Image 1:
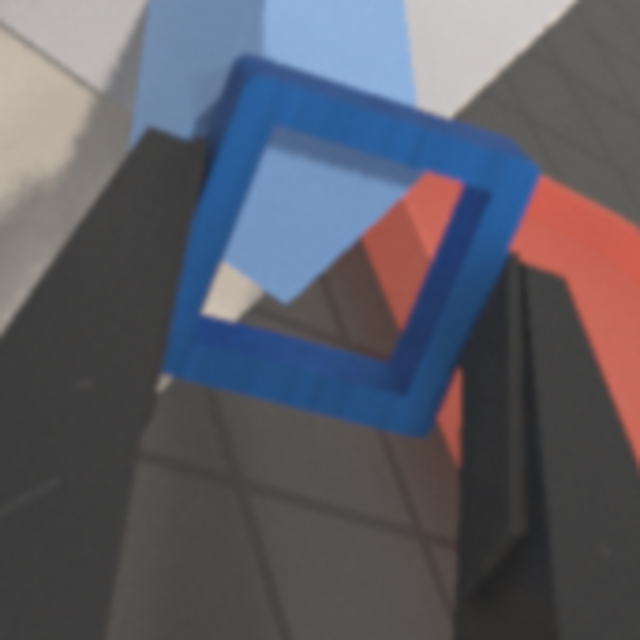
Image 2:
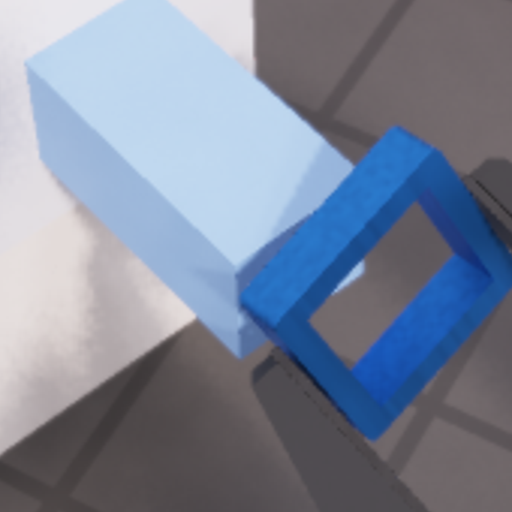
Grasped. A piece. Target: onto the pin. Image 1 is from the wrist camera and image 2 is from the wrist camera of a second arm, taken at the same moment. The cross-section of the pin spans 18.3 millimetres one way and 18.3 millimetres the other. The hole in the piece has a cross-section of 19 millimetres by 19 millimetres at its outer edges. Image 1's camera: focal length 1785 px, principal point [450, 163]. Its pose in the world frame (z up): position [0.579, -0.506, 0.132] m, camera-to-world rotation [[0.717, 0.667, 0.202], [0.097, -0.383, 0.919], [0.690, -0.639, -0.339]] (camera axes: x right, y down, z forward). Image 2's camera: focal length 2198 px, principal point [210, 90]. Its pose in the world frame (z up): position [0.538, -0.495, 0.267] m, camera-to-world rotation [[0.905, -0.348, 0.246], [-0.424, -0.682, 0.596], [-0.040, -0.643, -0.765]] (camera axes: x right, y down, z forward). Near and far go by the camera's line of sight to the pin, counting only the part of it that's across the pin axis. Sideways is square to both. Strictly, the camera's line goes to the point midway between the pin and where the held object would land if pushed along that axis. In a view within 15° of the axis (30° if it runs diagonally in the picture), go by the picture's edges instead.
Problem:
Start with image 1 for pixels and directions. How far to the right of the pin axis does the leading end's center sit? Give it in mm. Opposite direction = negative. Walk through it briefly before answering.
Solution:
Leading end at [327, 235], pin at [275, 183]
Gap along the axis ≈ 5.7 mm
Pushed straight on, it lands at [325, 198]
Its miss has a component of 50.0 px right
Scale that way ≈ 11.66 px/mm
Offset = 50.0 / 11.66 = 4.3 mm
Final answer: 4.3

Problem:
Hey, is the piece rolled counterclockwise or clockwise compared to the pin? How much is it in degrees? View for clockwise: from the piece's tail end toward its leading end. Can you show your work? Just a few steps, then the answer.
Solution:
Across its leading end, its midline runs from [273, 370] to [383, 95]
Matched to the pin, that would run from [230, 351] to [426, 118]
So it's rolled about 19° counterclockwise
Final answer: Counterclockwise, 19°

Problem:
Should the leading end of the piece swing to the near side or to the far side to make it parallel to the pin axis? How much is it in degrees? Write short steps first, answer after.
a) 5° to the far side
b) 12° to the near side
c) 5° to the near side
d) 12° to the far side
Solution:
Leading end at [327, 235]
10 mm back along its center line: [352, 282]
If it were straight, that would be at [330, 307]
The difference has a component of 21.8 px to the near side
At about 10.23 px/mm, that's 21.8 / 10.23 = 2.1 mm
Its tail end leans asin(2.1 / 10) = 12° that way, so its leading end points to the far side
Final answer: b

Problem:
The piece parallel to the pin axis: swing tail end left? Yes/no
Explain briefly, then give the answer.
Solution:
Leading end at [327, 235]
10 mm back along its center line: [352, 282]
If it were straight, that would be at [330, 307]
The difference has a component of 22.1 px right
At about 12.71 px/mm, that's 22.1 / 12.71 = 1.7 mm
Its tail end leans asin(1.7 / 10) = 10° that way, so its leading end points left
Final answer: Yes

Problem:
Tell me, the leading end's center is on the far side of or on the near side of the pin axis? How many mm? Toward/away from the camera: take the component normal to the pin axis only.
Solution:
Far side, 1.6 mm
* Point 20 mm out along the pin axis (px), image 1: [275, 325]
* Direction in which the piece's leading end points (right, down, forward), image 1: [-0.26, -0.33, 0.91]
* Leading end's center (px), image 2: [364, 271]
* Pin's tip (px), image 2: [301, 269]
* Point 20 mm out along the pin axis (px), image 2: [424, 386]
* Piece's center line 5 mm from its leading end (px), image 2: [394, 292]
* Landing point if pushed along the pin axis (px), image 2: [330, 240]

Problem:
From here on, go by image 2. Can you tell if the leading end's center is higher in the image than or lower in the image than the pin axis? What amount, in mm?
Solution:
Higher, 4.6 mm

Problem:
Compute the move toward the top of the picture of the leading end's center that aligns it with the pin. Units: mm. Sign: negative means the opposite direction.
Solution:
-4.6

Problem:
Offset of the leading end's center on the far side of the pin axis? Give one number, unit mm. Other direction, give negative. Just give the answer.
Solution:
0.3
